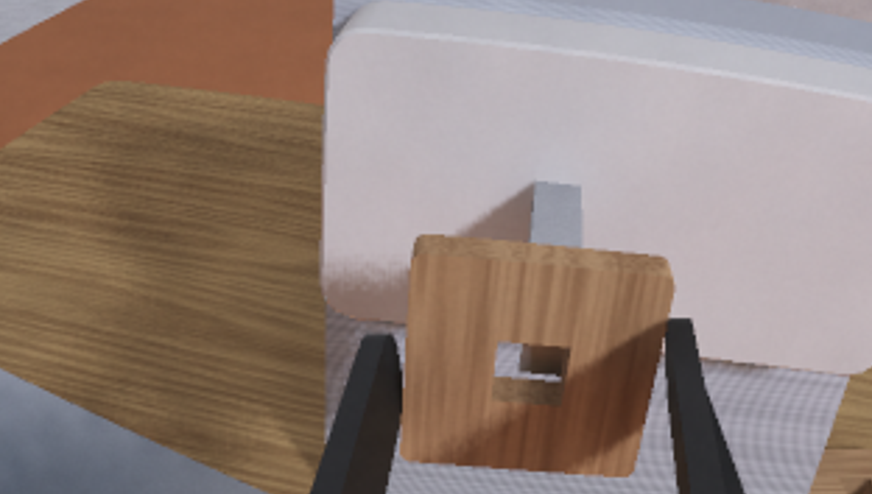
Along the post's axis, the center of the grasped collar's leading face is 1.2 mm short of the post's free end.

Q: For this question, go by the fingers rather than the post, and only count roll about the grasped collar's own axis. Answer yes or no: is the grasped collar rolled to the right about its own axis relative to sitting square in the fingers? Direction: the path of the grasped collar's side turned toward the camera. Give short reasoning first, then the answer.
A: Across its leading end, its midline runs from [407, 340] to [649, 360]
Square in the fingers, that would run from [409, 359] to [651, 340]
So it's rolled about 11° to the right
Answer: Yes
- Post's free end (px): [550, 351]
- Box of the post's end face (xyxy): [518, 322, 583, 378]
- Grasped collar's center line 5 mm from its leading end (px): [530, 371]
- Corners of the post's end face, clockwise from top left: [524, 322], [583, 329], [575, 378], [518, 371]
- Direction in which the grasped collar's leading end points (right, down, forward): [-0.04, -0.59, 0.81]
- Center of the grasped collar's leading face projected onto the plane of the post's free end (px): [529, 345]
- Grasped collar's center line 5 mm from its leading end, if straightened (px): [528, 371]
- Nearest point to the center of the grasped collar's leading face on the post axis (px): [550, 356]
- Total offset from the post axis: 2.9 mm
